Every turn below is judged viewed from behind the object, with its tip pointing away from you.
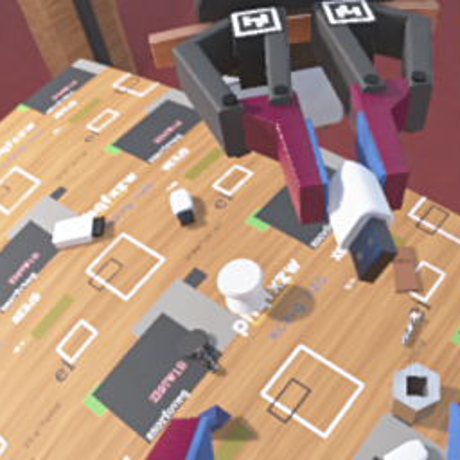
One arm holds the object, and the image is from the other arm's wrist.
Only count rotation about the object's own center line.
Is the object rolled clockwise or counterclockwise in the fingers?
Counterclockwise

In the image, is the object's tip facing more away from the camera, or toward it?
Toward
